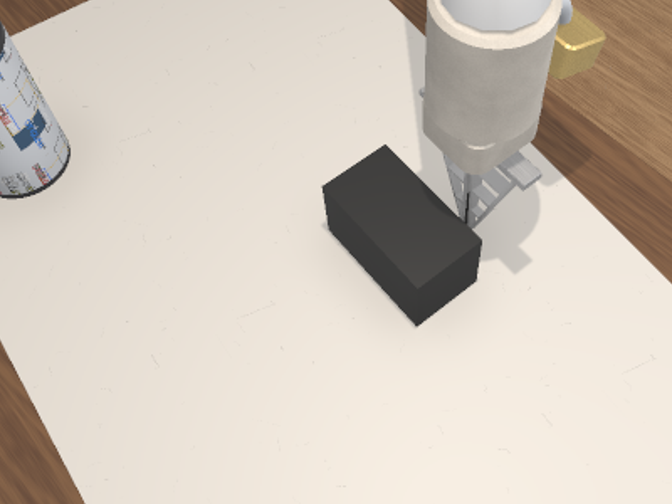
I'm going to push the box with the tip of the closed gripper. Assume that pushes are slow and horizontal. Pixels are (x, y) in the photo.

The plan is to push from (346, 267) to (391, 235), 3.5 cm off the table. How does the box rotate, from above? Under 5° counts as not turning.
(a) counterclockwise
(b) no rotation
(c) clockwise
b
